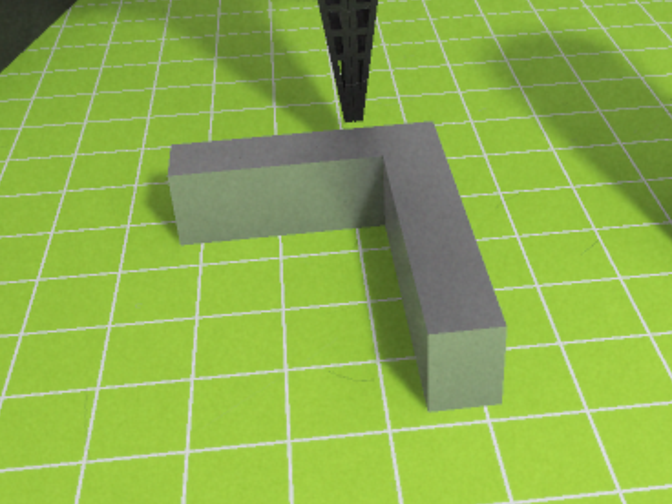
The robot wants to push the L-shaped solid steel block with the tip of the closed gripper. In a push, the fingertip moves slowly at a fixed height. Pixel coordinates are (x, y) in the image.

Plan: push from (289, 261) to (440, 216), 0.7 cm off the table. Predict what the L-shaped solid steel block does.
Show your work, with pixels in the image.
In the image, it goes mostly right.
The center of mass is at (366, 221). Projected to the push's height, it's at (367, 240).
The push's line passes through the center of mass.
Pushing right, through the center of mass, slides it with almost no turn.
Answer: It slides along with almost no turn.
